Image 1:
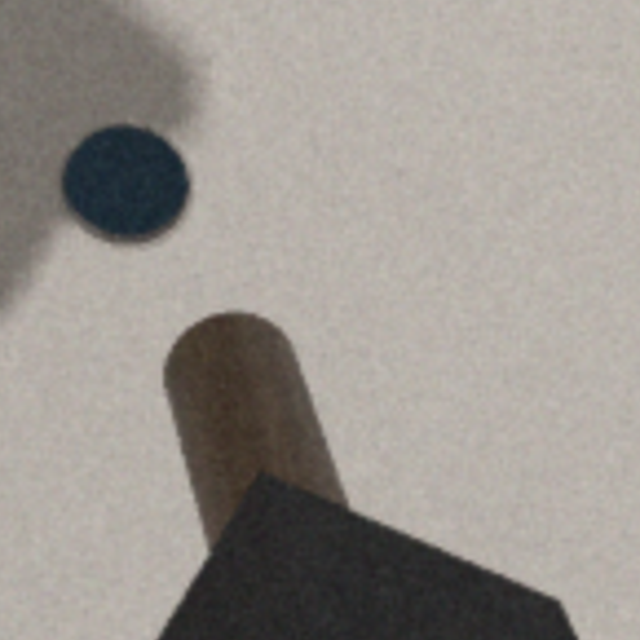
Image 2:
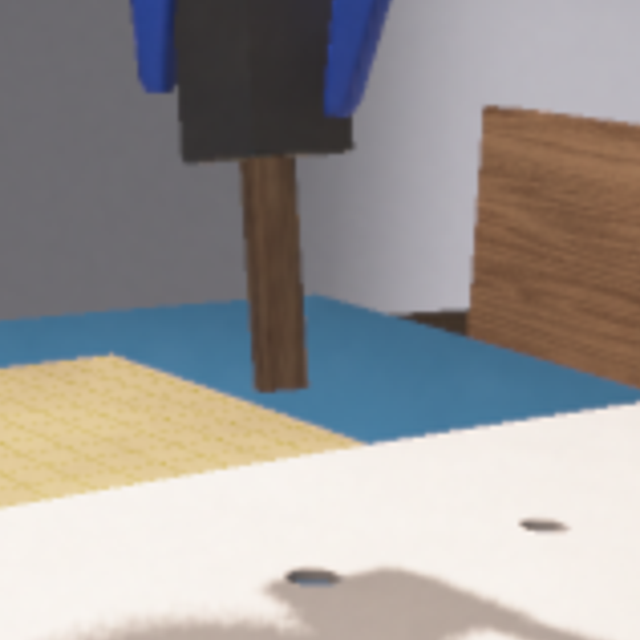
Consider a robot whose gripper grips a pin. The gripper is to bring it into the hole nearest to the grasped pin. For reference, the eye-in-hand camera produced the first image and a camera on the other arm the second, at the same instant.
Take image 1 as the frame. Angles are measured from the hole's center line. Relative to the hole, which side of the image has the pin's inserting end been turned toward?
Left
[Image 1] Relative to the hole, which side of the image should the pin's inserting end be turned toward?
Right
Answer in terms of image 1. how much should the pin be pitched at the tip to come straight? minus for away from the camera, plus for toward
-4°
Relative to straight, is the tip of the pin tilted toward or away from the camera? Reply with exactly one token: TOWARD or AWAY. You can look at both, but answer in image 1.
TOWARD
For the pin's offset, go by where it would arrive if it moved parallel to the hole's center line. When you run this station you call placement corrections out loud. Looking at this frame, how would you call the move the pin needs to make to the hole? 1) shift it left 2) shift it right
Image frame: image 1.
1
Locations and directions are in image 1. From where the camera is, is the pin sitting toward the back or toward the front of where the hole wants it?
back
